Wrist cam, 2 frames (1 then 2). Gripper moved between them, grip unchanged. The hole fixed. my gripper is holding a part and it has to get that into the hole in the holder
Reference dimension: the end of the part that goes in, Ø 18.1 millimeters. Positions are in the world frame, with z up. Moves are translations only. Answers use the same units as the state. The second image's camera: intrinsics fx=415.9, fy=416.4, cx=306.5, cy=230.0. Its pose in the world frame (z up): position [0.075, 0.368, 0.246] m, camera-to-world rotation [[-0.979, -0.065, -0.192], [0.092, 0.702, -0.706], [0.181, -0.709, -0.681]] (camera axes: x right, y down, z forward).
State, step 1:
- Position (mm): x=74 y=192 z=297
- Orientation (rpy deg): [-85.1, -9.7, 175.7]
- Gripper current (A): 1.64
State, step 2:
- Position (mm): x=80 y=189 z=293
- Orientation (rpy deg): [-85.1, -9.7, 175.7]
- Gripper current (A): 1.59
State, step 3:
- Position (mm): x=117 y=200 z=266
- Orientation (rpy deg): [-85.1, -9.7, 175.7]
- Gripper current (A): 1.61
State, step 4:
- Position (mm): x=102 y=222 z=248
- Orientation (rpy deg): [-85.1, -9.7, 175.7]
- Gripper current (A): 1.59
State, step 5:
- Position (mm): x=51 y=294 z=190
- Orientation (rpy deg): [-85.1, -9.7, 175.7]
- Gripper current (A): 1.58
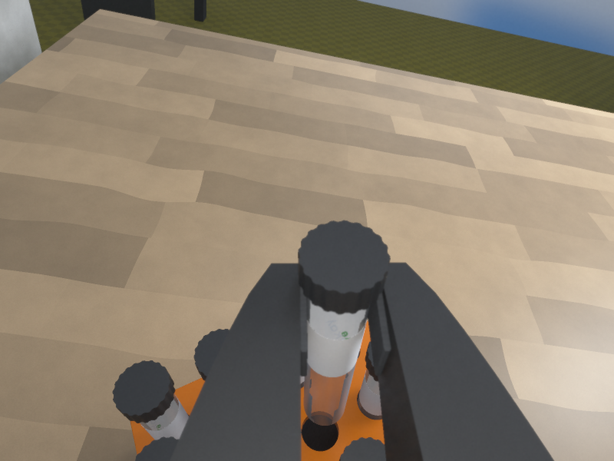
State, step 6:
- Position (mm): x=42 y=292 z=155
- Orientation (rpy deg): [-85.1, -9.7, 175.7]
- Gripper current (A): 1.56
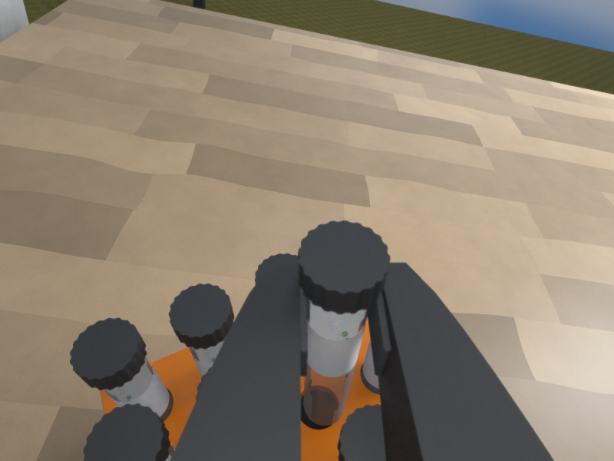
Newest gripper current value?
1.56 A
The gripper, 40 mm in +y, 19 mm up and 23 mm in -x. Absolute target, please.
x=19 y=332 z=174
